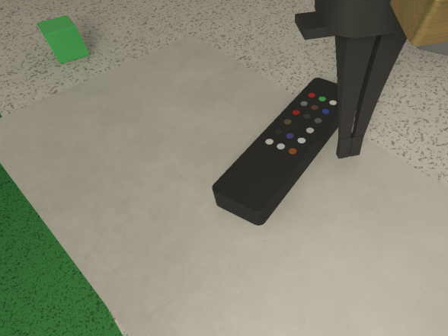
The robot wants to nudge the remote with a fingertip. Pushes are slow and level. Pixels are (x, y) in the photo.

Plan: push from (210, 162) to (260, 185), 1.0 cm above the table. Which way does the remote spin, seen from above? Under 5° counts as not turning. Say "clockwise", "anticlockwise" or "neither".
anticlockwise
